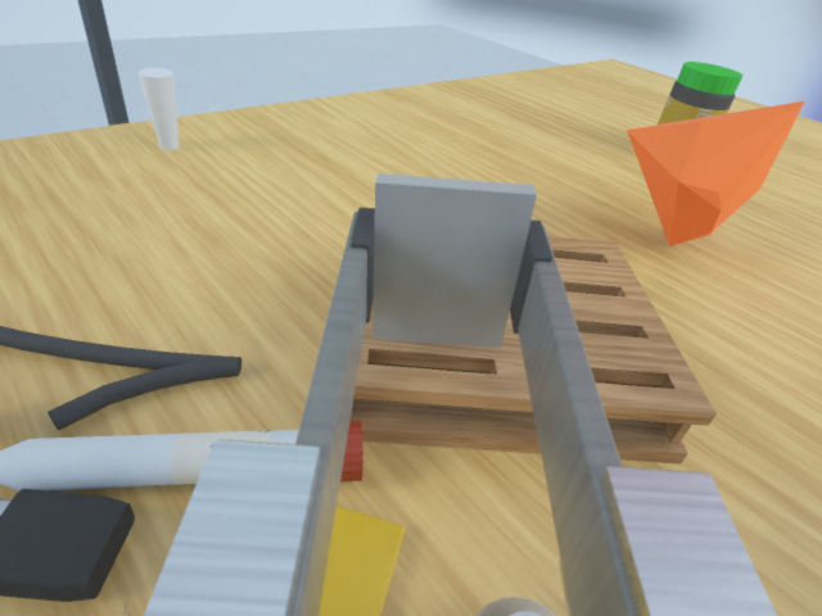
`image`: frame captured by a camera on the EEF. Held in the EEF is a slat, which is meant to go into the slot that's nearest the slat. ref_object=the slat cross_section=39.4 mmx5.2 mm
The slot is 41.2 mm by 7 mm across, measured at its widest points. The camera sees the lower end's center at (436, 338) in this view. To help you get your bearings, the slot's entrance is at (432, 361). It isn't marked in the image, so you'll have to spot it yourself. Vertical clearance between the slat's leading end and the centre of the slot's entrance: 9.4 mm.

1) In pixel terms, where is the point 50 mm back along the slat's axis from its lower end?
(455, 190)
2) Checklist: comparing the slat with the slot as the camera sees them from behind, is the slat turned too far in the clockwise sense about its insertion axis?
Yes
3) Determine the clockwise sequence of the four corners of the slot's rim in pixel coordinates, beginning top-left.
(368, 348), (494, 359), (497, 374), (367, 364)
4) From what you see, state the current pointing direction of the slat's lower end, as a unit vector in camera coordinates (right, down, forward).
[-0.06, 0.77, 0.63]
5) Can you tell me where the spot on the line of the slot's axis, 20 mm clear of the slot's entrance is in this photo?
(441, 313)
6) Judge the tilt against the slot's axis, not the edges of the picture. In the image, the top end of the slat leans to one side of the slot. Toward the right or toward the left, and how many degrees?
Toward the left, 3°
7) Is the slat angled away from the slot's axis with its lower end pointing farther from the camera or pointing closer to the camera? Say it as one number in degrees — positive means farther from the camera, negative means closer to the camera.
1
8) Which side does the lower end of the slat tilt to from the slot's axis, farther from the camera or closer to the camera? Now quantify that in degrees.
Farther, 1 degree
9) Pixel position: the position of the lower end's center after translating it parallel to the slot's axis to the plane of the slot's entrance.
(432, 360)
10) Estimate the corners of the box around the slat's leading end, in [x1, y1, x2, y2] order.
[371, 328, 500, 348]
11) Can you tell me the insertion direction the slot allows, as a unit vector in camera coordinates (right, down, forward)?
[-0.11, 0.78, 0.62]
